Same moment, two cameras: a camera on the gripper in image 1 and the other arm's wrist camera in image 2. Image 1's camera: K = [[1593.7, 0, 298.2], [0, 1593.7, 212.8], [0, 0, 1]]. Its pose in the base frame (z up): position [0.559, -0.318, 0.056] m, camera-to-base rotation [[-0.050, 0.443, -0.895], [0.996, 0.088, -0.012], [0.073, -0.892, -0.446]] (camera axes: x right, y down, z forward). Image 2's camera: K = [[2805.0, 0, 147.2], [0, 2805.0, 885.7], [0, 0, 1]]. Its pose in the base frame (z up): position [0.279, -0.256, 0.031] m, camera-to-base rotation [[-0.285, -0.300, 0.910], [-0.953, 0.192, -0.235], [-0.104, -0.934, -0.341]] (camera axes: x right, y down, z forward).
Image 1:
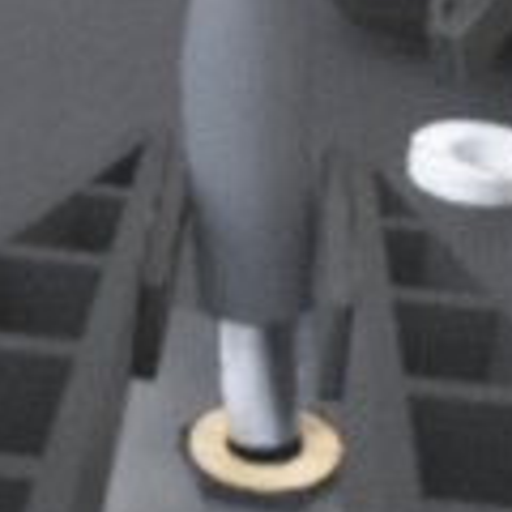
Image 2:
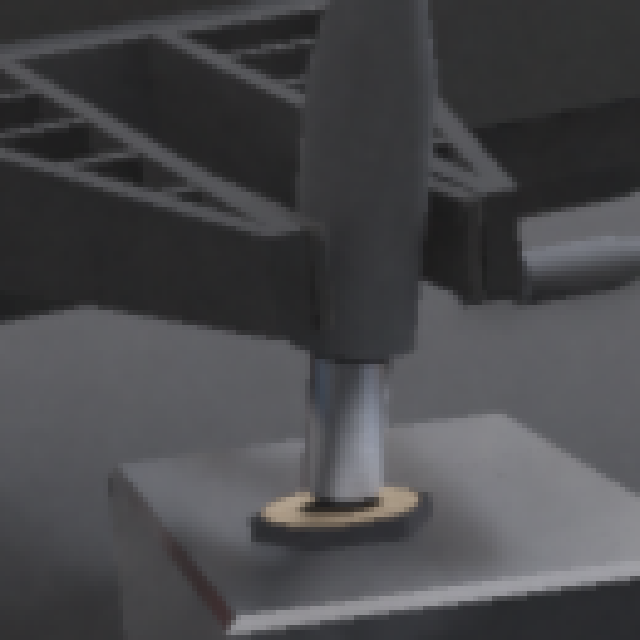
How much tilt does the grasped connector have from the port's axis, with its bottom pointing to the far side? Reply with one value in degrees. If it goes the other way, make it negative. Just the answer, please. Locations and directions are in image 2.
+4
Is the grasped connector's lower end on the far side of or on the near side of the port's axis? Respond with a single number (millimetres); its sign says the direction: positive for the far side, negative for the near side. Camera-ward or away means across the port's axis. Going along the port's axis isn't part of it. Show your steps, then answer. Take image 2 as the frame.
Image 2: bottom at (340, 499), port at (340, 505)
Image 1: bottom at (265, 438), port at (264, 444)
Let g be the gap along the axis, d the offset away from image 2's camera, and s the offset to the right in image 2
s ≈ 0.0 mm
In image 2 it looks 0.5 mm out along the axis: 0.98 g + 0.22 d = 0.5
In image 1 it looks 0.4 mm out along the axis: 0.82 g - 0.53 d + 0.2 s = 0.4
Solving: g = 0.5 mm, d = 0.0 mm
Answer: 0.0
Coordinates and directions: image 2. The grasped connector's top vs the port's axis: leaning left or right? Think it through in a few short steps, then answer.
Bottom at (340, 499)
30 mm back along its center line: (373, 55)
If it were straight, that would be at (303, 53)
The difference has a component of 69.6 px right
At about 15.3 px/mm, that's 69.6 / 15.3 = 4.5 mm
Its top leans asin(4.5 / 30) = 9° that way, so its bottom points left
Answer: right
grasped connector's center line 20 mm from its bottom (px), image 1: (251, 179)
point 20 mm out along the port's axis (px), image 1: (283, 200)
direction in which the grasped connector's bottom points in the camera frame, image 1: [0.04, 0.94, 0.33]
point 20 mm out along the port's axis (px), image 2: (316, 214)
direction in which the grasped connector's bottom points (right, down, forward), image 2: [-0.04, 0.91, 0.42]
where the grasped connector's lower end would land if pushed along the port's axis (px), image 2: (340, 505)
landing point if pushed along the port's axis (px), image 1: (264, 444)
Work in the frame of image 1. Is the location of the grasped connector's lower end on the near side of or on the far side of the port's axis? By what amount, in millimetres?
0.0 mm
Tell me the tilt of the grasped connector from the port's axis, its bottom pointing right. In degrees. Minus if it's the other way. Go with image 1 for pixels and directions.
+7
